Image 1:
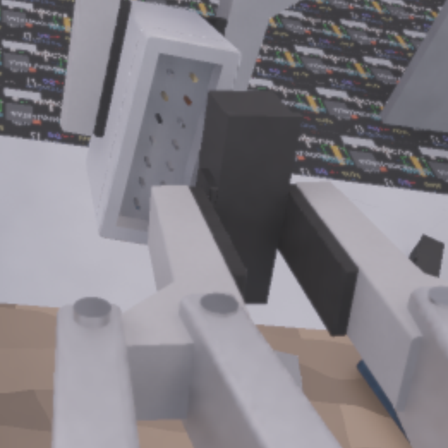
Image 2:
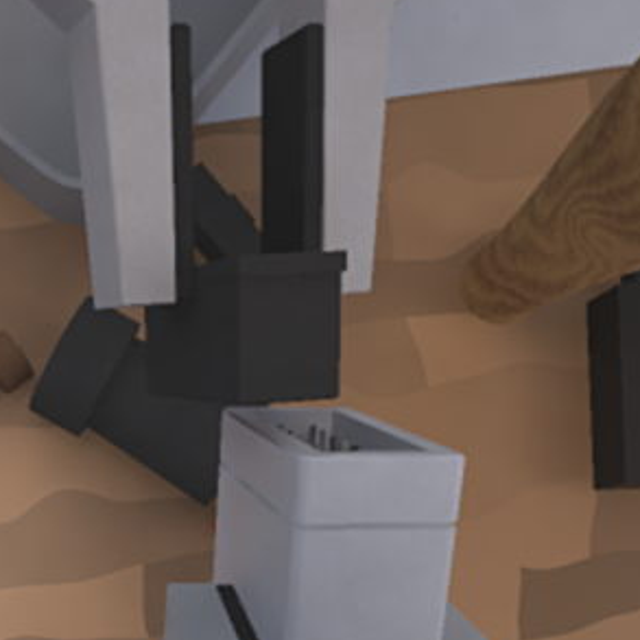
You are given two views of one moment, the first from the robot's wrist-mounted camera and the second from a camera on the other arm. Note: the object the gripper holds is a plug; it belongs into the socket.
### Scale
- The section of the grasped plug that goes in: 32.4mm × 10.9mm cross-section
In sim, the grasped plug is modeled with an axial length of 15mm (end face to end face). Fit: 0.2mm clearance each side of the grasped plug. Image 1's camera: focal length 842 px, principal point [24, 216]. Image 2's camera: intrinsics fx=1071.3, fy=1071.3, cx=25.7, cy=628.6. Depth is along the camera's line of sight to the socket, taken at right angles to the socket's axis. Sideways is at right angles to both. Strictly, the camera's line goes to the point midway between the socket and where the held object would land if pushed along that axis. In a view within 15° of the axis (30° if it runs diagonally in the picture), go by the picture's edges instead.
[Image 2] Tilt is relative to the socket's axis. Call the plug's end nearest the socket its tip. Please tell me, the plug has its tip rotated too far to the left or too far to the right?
Too far to the right.

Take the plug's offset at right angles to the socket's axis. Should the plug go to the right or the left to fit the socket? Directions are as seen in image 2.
It should go to the right.

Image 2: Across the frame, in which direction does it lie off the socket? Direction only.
left

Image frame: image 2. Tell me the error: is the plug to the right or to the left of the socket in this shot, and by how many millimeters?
To the left, 11.1 millimeters

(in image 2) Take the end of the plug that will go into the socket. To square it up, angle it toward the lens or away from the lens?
Away from the lens

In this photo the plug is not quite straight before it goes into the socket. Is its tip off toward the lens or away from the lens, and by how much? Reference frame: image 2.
Toward the lens, 3°
